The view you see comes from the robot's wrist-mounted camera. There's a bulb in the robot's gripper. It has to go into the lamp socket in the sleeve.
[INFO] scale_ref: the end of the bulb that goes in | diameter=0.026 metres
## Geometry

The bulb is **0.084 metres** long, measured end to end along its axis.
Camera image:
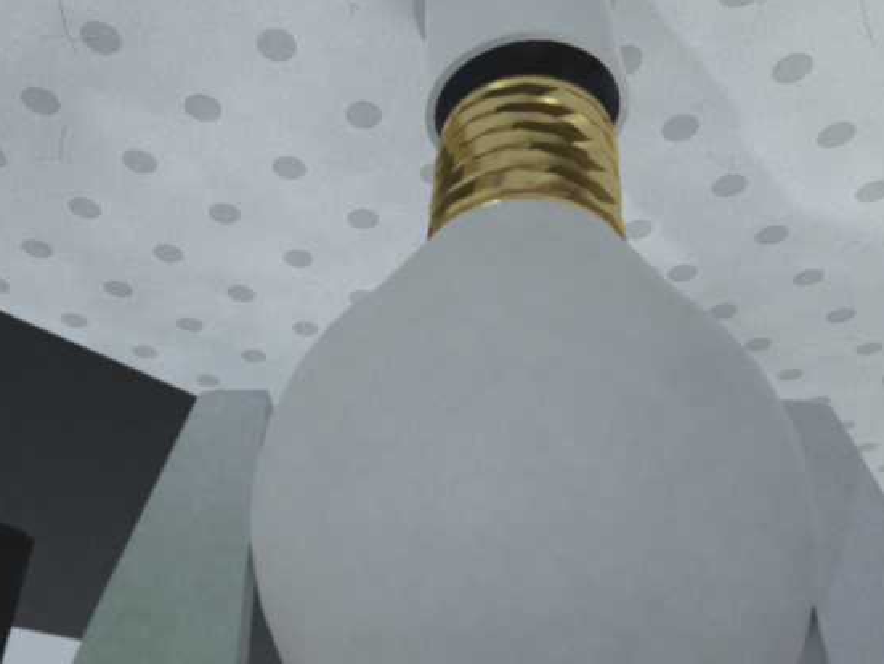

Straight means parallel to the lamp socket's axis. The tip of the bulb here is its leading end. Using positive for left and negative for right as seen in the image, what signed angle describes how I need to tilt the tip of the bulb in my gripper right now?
4°
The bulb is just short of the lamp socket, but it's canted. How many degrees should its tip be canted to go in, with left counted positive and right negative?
+4°
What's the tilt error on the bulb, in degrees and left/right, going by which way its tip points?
4° right
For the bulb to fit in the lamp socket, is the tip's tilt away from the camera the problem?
Yes
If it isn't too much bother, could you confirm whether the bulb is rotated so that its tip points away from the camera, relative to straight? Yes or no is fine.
Yes
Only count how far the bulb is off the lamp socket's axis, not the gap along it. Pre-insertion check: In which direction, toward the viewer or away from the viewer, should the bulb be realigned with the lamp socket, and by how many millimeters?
Toward the viewer, 1.9 mm
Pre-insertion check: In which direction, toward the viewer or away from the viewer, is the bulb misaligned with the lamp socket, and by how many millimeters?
Away from the viewer, 1.9 mm
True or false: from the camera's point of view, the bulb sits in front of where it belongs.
False
